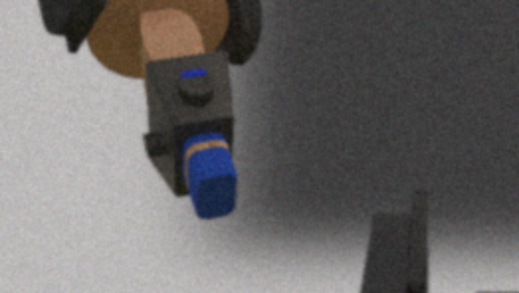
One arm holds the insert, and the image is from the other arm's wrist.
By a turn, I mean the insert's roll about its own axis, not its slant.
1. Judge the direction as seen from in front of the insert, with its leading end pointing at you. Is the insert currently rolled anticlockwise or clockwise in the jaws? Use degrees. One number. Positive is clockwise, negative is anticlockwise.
-23.9
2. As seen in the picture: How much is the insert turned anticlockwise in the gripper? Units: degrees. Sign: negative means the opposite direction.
23.9
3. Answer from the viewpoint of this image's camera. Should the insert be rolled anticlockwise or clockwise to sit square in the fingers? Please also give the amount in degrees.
23.9° clockwise
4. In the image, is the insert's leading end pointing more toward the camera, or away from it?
Toward
